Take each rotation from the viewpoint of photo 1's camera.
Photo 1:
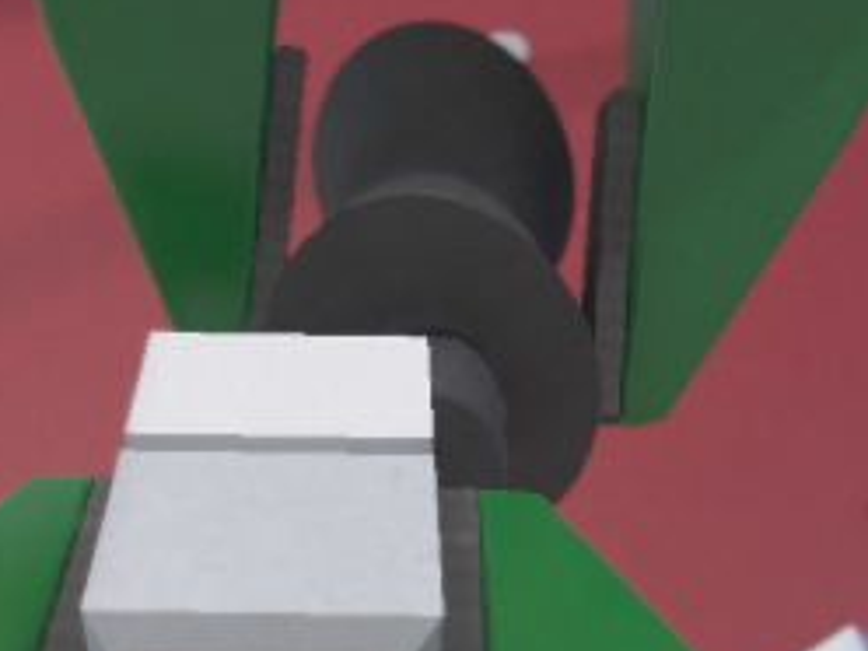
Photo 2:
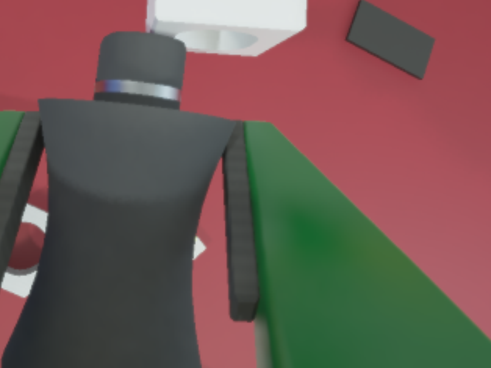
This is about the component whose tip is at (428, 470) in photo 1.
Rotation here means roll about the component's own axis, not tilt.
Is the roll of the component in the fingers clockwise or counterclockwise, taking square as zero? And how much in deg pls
Counterclockwise, 22 degrees
